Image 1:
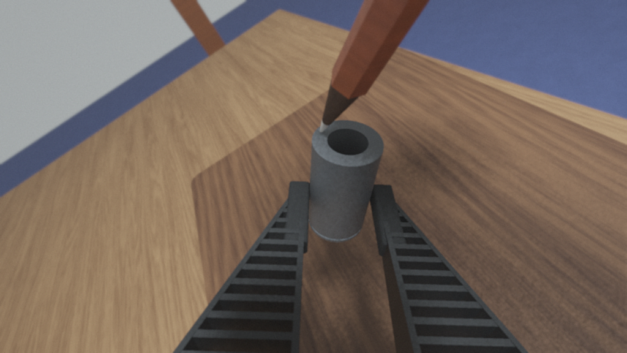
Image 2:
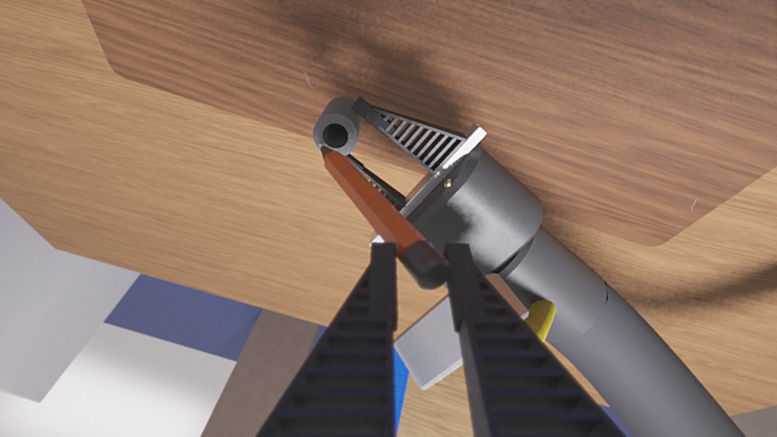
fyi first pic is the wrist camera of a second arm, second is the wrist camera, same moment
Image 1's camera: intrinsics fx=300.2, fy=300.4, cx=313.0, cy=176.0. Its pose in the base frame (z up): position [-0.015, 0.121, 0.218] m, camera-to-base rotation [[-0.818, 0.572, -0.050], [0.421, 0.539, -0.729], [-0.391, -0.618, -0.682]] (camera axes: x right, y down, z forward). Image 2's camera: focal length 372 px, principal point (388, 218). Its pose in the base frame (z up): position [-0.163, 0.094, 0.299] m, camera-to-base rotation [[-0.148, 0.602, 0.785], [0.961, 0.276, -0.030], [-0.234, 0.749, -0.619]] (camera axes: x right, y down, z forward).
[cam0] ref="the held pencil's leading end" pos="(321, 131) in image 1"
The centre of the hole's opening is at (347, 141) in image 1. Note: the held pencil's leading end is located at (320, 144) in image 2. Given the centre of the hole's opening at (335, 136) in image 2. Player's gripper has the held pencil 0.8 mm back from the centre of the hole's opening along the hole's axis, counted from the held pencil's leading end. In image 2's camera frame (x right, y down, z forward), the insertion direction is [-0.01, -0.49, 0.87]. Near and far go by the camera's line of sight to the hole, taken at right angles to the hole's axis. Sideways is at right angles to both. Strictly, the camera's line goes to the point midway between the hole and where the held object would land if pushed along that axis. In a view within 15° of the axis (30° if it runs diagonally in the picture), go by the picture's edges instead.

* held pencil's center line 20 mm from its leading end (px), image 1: (343, 92)
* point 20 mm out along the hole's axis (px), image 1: (356, 83)
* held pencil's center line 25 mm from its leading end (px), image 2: (334, 161)
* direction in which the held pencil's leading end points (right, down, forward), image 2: [-0.42, -0.47, 0.78]
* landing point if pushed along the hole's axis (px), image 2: (320, 144)
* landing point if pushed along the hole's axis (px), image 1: (321, 133)
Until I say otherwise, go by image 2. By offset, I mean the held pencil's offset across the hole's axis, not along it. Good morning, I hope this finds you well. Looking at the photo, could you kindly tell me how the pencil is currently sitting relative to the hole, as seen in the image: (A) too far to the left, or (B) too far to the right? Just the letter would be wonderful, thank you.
A
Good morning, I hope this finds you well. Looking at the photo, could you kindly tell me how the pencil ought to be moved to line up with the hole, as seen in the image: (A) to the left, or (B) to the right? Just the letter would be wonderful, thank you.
B
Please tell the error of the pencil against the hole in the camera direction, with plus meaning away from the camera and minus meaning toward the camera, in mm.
+7.6 mm
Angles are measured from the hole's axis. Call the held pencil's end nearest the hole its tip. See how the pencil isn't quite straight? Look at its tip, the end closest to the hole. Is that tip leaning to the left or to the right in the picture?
Left
